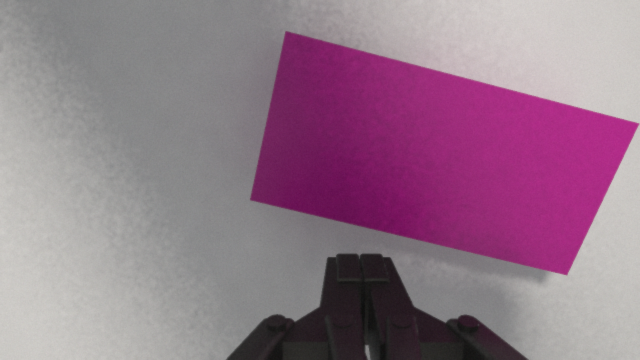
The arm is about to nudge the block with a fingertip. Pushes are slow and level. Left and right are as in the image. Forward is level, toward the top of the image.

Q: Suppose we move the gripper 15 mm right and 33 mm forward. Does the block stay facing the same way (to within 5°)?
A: Yes.

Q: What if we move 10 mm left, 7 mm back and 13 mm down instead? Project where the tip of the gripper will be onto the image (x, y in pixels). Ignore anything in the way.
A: [326, 281]

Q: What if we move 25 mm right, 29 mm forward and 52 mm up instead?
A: [526, 295]

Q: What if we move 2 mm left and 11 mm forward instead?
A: [352, 254]
